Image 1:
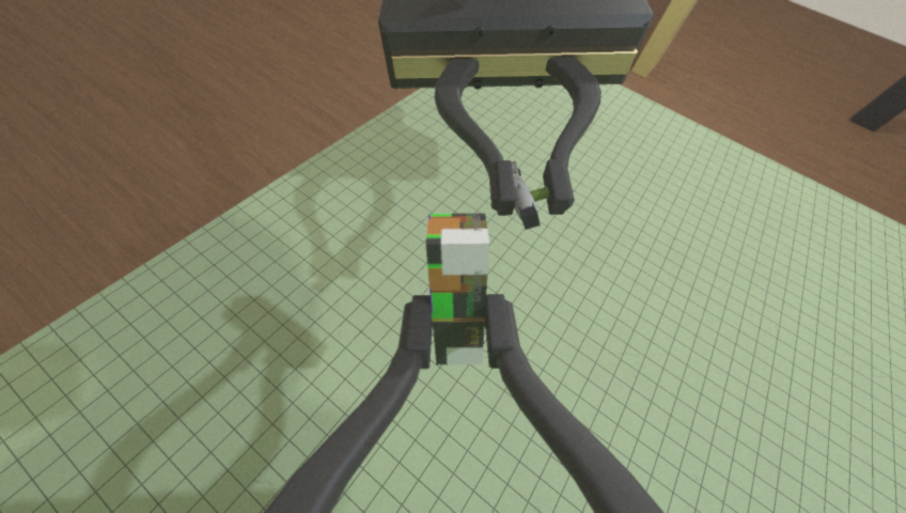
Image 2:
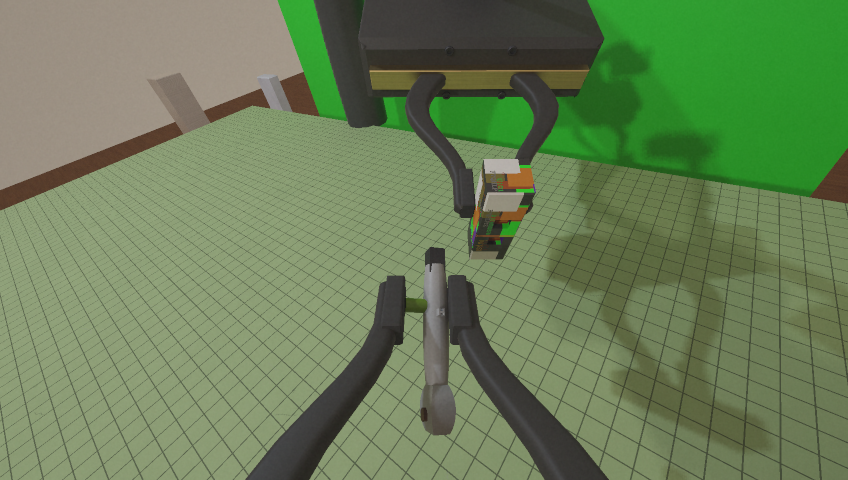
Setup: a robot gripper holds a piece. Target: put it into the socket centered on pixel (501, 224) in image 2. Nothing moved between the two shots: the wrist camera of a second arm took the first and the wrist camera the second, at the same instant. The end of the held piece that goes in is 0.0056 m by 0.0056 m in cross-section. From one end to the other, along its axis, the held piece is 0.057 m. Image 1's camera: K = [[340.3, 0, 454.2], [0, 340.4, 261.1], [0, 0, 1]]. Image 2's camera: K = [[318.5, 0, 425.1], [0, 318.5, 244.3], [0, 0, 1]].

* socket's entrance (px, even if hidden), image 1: [455, 263]
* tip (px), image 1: [531, 221]
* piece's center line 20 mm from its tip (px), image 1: [522, 200]
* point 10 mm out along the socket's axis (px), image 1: [455, 246]
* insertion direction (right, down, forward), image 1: [0.00, 0.63, -0.78]
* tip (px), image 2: [434, 250]
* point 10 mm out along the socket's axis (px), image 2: [504, 246]
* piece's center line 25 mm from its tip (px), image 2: [435, 321]
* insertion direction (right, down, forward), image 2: [0.00, -0.88, 0.47]
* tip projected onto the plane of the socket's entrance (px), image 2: [434, 215]
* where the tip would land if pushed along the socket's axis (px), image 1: [539, 246]

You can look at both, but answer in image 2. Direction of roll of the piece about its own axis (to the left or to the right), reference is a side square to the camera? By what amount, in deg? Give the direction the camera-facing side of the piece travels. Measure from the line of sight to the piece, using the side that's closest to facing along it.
Can't tell exactly from this view: somewhere between 3° left and 28° right. A closer look or another angle would help.

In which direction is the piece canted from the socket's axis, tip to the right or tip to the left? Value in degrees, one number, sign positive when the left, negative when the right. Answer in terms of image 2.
-1

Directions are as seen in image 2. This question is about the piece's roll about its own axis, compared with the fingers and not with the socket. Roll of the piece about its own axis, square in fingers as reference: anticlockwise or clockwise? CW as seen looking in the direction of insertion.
clockwise

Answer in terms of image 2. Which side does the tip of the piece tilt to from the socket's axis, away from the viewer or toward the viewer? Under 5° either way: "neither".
toward

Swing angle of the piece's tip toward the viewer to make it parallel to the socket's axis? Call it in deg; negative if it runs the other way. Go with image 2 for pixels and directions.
-7

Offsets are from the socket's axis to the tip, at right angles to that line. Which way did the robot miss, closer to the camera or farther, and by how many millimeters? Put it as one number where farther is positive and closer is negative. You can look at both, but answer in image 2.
-10.9 mm

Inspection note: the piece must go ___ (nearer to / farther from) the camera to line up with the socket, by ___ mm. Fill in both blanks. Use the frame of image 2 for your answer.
Farther from, 10.9 mm

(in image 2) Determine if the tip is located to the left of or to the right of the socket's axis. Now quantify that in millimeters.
left, 25.7 mm

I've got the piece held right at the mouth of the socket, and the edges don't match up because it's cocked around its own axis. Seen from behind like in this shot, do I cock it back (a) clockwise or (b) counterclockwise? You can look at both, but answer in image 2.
b

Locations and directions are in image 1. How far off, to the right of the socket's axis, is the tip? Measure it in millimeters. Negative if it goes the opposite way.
27.9

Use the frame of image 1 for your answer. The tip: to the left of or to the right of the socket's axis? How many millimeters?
right, 27.9 mm

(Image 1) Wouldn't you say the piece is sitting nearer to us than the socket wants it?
Yes
